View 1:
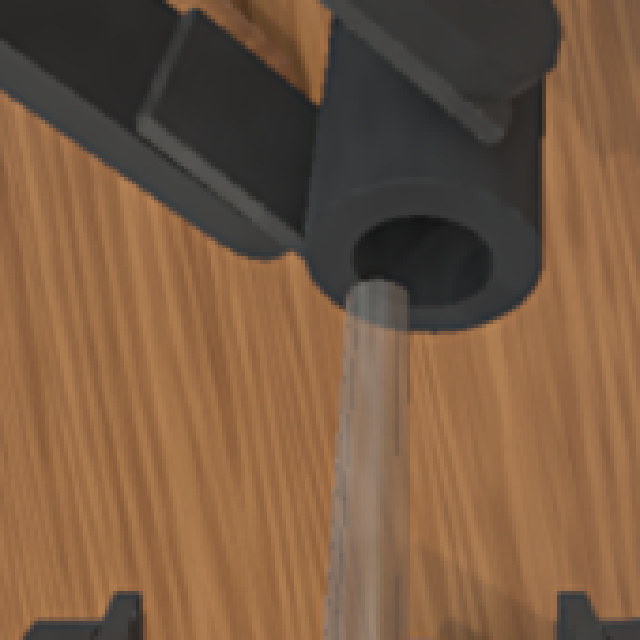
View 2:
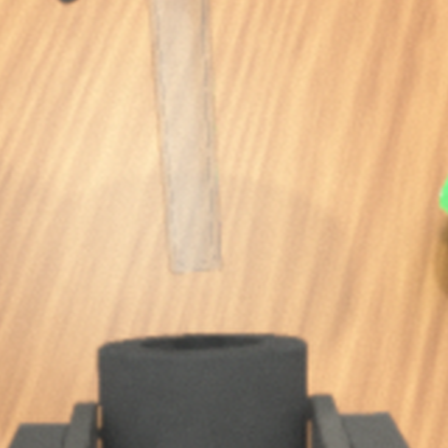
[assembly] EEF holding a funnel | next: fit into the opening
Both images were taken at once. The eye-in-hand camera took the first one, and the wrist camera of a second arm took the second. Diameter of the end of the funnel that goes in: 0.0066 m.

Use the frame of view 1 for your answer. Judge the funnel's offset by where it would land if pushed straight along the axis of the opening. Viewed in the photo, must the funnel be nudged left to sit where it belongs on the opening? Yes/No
No
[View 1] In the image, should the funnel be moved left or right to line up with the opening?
Right
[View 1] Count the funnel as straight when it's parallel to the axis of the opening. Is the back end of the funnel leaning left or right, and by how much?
Right, 2°
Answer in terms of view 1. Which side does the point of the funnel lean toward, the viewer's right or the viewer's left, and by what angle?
The viewer's left, 2°
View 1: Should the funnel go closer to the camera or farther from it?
Farther
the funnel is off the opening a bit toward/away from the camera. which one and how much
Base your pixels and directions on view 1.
toward, 3.6 mm
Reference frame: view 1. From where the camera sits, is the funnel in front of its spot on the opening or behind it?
in front
